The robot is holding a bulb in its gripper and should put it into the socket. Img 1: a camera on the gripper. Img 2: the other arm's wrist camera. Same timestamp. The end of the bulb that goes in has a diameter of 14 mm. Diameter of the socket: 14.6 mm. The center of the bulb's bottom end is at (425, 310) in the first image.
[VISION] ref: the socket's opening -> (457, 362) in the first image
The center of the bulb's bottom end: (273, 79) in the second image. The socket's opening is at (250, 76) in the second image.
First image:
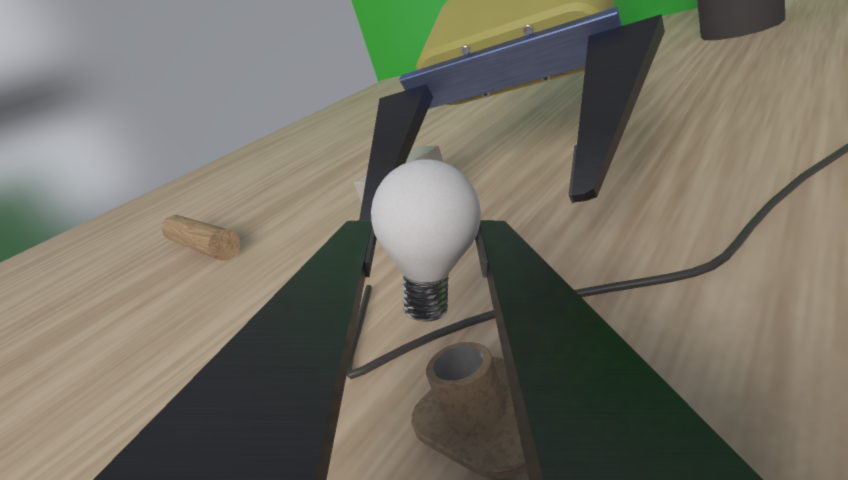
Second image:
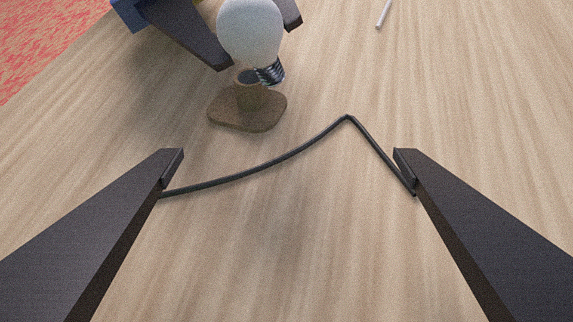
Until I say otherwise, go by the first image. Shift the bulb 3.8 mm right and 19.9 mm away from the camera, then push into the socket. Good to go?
Not yet. That move goes the wrong way. Tilt the bulb's back end 17° left and 4° away from the camera, pivoting on its leading end. Move the bulb 3.8 mm right and 19.9 mm toward the camera. Then guide it straight in.
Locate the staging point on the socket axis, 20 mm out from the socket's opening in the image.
(437, 304)
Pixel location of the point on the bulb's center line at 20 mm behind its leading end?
(425, 252)
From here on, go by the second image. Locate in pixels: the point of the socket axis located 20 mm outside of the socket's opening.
(245, 44)
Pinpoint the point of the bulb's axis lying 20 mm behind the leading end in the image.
(259, 48)
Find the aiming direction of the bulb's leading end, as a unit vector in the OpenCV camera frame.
[0.31, 0.58, 0.75]
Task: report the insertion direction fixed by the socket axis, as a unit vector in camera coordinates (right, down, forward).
[0.04, 0.69, 0.72]
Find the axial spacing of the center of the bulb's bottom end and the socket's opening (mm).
7.7
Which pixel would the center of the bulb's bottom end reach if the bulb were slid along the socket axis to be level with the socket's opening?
(274, 91)
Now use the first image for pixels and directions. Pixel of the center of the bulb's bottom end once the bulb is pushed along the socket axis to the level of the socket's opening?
(432, 330)
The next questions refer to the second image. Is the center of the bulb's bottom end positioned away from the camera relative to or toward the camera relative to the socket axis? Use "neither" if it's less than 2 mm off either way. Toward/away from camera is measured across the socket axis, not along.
Toward
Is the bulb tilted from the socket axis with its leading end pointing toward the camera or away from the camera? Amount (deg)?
5° away
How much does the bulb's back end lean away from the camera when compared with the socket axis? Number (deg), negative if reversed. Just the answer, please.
-5
